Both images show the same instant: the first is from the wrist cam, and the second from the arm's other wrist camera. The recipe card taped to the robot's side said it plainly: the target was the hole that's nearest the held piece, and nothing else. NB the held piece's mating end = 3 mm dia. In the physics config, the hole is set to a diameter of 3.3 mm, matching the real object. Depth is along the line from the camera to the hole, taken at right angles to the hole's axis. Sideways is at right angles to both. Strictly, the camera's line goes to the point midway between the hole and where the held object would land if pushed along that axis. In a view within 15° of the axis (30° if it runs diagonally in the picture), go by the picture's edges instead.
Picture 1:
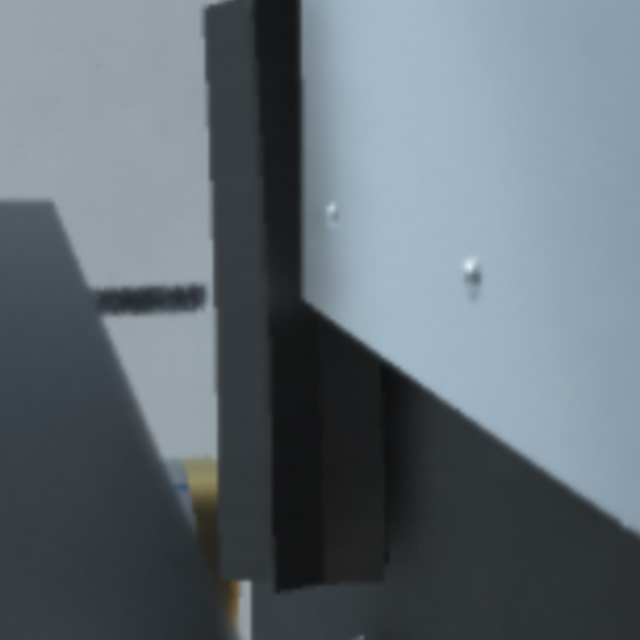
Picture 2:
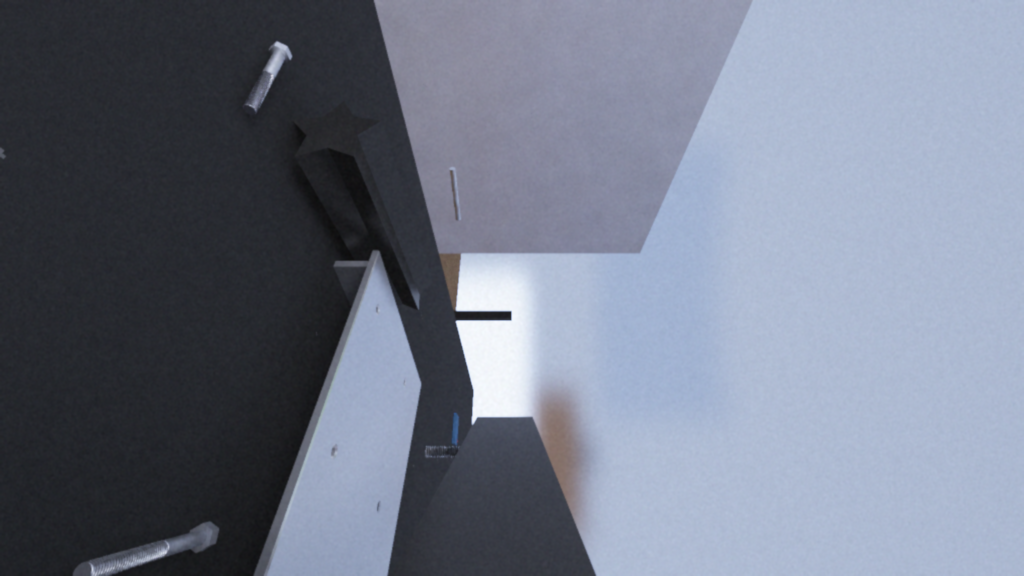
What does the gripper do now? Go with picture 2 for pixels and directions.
It's lined up and straight, so push it straight in.
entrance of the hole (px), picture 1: (472, 278)
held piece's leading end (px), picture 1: (206, 297)
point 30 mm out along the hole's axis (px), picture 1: (161, 299)
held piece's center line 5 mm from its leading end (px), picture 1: (151, 300)
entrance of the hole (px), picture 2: (334, 451)
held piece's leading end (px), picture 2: (426, 451)
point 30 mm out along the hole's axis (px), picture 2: (441, 451)
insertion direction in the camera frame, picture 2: [-1.00, 0.00, 0.00]
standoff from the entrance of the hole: 25.9 mm
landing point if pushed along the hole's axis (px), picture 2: (334, 451)
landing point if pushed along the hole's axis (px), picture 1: (472, 279)
